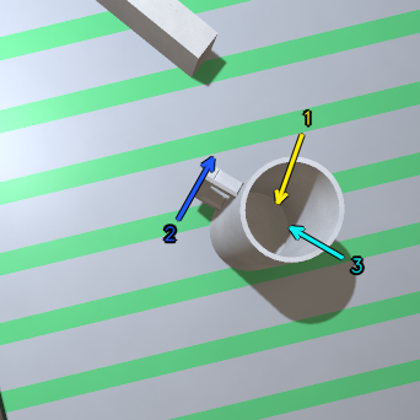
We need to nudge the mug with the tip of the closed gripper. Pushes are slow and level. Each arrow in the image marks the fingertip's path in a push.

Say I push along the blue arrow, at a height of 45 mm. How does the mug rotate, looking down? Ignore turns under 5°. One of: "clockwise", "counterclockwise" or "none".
clockwise
